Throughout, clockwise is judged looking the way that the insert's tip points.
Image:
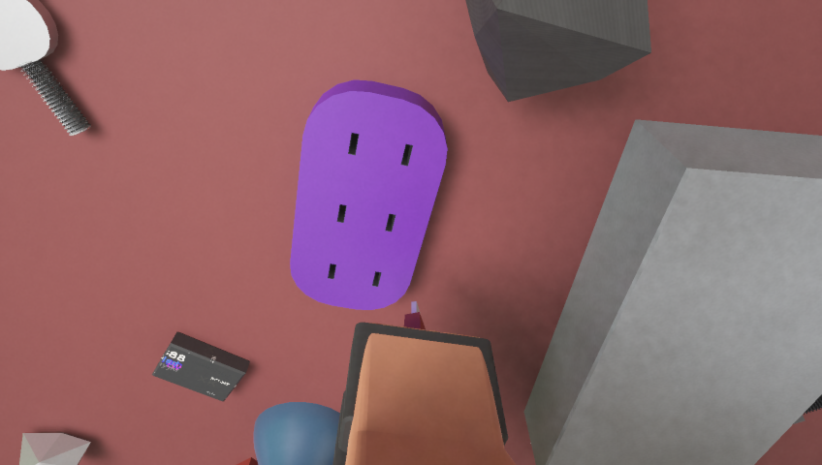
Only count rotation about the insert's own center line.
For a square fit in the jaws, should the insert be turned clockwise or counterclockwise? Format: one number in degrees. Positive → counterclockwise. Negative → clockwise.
-25
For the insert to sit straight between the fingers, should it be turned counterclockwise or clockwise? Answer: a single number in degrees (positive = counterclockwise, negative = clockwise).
-25
